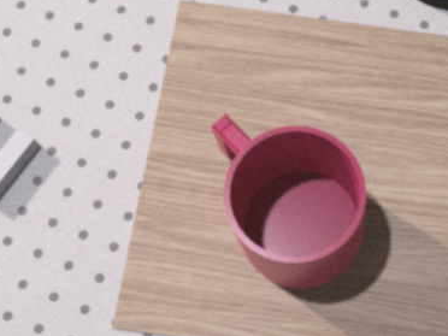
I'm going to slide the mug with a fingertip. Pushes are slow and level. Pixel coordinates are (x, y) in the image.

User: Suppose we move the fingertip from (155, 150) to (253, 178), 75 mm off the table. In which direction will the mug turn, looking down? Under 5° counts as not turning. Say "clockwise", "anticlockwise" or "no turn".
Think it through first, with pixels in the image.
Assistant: In the image, it goes mostly right.
The center of mass is at (292, 207). Projected to the push's height, it's at (288, 188).
The push's line passes through the center of mass.
Pushing right, through the center of mass, slides it with almost no turn.
Answer: no turn
